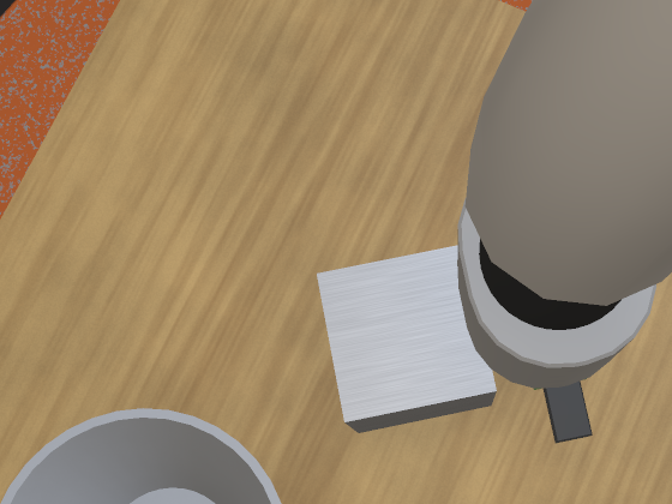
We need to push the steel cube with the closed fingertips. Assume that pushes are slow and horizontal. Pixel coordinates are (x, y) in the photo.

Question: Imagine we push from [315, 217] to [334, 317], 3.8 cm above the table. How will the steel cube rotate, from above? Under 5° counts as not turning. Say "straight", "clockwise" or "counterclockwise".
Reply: counterclockwise
